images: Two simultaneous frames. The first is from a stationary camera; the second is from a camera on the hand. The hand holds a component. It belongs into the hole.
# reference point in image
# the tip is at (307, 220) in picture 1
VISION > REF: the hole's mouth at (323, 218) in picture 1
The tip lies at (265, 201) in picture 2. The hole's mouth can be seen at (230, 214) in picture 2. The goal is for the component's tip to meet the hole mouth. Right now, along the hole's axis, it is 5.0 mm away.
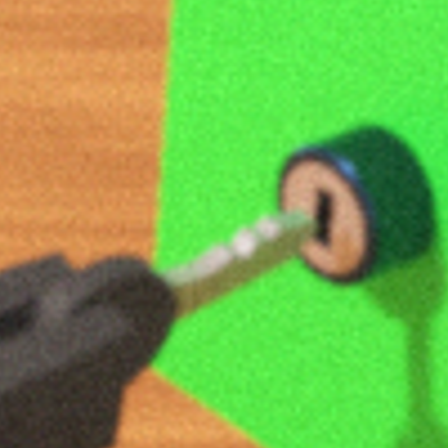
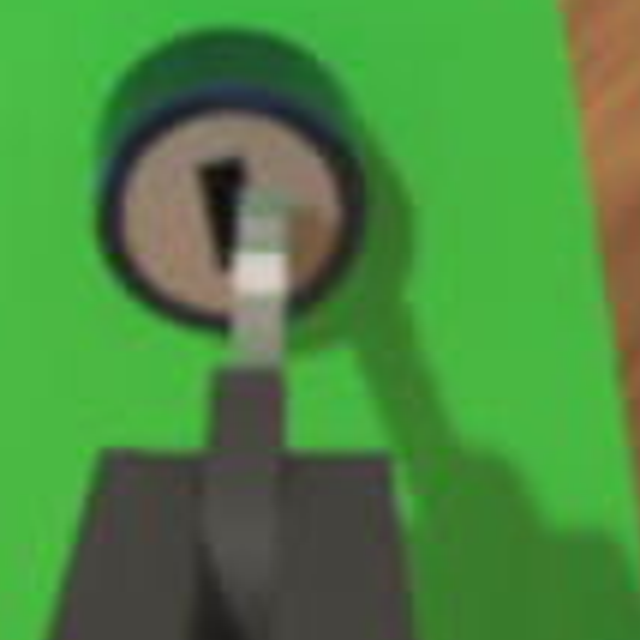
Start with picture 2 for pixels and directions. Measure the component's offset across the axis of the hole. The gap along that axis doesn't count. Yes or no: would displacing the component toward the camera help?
No
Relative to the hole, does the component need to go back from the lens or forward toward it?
Back from the lens, 3.0 mm.
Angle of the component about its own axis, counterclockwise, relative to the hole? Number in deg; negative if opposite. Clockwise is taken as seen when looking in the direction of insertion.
-10
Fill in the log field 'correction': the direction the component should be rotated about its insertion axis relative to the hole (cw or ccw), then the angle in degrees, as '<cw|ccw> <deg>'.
ccw 10
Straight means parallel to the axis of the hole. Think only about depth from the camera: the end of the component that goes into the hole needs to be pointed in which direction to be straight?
Away from the camera
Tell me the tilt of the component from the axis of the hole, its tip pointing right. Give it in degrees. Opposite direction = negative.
4
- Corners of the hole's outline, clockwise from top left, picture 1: (316, 183), (335, 195), (330, 252), (311, 240)
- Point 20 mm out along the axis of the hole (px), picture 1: (190, 271)
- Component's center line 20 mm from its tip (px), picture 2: (253, 436)
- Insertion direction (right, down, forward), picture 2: [-0.03, -0.39, 0.92]
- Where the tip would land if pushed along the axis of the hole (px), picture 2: (262, 167)
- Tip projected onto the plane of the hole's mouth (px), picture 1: (340, 207)
